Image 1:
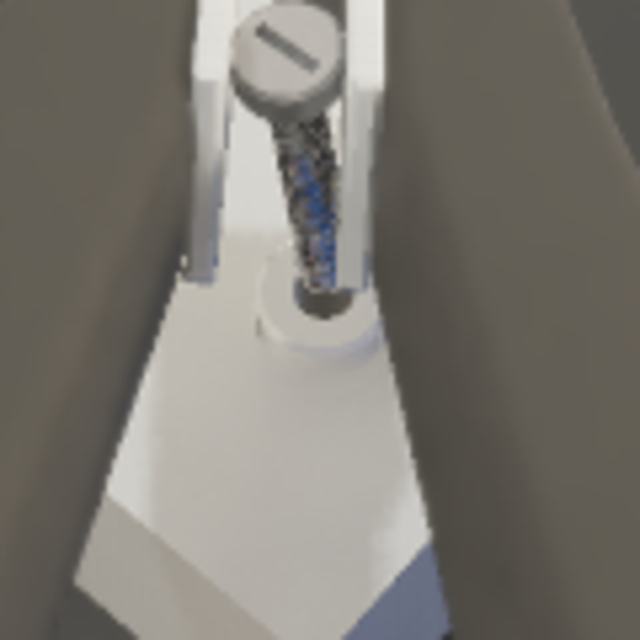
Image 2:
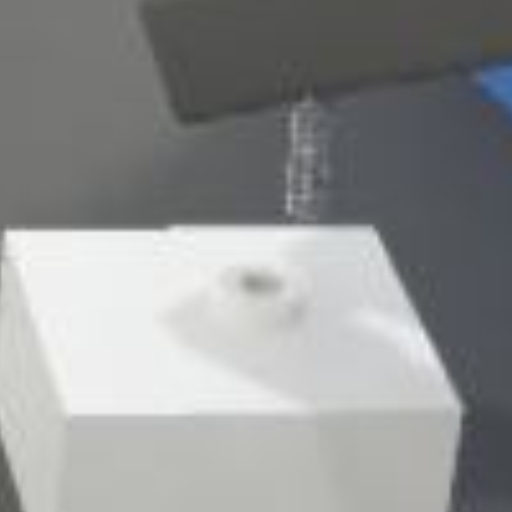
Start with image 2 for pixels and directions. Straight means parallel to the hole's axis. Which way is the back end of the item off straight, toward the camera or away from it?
Toward the camera, by 5°.

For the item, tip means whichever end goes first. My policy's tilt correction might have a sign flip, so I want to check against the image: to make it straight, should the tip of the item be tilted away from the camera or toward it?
The tip should be tilted toward the camera.

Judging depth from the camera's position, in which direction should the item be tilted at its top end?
Away from the camera's position

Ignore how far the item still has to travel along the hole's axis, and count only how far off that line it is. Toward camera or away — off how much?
2 mm toward the camera.

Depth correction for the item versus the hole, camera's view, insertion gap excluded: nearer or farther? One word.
farther

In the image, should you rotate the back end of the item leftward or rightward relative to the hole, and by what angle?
Rightward, 3°

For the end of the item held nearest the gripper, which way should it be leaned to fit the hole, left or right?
right

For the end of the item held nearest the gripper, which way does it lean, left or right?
left

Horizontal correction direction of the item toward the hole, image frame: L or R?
L
